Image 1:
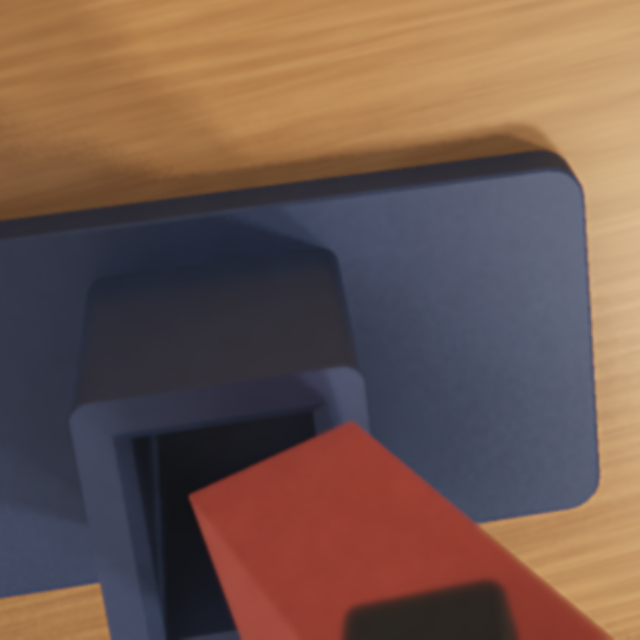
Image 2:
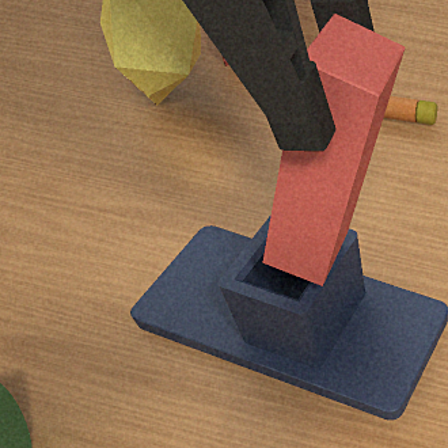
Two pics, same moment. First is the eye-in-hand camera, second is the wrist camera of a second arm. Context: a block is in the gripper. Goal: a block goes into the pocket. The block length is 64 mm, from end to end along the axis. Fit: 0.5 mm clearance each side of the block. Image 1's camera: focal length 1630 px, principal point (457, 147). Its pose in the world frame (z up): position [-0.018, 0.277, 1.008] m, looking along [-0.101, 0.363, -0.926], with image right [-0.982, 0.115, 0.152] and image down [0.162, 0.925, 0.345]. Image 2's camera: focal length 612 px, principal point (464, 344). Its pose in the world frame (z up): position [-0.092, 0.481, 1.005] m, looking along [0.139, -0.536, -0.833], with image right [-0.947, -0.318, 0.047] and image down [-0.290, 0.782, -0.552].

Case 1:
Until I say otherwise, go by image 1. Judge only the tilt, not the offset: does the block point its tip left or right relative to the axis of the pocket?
Left

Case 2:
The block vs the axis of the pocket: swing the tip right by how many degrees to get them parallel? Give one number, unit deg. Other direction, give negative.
15.5

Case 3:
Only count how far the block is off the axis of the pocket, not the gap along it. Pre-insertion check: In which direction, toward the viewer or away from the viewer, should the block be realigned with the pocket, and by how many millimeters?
Away from the viewer, 0.7 mm

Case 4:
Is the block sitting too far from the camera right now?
No

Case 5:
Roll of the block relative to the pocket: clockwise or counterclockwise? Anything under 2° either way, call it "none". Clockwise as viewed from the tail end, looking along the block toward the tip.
Counterclockwise

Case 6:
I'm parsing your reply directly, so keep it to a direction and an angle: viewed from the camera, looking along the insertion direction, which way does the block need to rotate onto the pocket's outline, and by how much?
clockwise 9.6°

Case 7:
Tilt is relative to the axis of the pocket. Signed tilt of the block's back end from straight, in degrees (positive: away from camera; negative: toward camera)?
-10.8°
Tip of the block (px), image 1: (307, 561)
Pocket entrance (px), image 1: (238, 537)
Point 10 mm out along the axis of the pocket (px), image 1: (241, 593)
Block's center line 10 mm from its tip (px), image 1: (340, 599)
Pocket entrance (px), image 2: (290, 257)
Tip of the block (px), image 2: (306, 248)
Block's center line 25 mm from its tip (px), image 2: (322, 185)
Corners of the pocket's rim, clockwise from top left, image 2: (284, 221), (336, 238), (296, 296), (241, 277)
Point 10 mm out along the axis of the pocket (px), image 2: (283, 234)
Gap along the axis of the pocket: 6.8 mm
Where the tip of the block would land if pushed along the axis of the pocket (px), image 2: (310, 263)
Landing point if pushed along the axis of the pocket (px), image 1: (303, 524)
